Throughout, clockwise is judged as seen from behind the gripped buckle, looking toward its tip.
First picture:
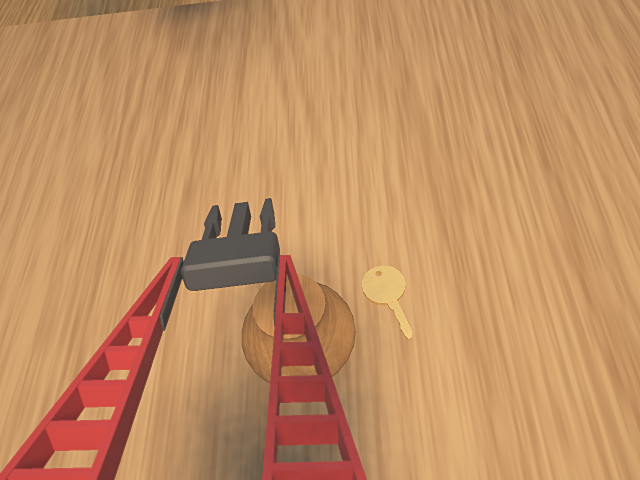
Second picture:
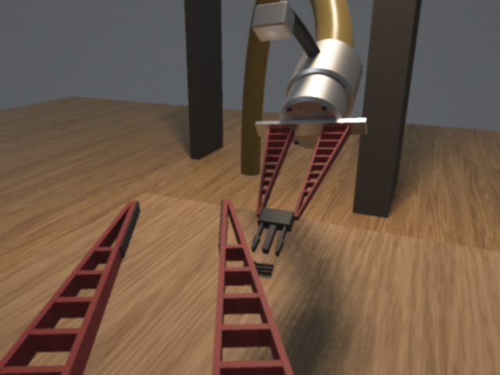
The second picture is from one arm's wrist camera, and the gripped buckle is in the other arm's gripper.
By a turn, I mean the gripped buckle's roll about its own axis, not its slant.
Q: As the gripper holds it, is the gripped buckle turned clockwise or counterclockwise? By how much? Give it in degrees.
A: 7 deg counterclockwise
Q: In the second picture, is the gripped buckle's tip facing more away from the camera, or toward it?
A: toward
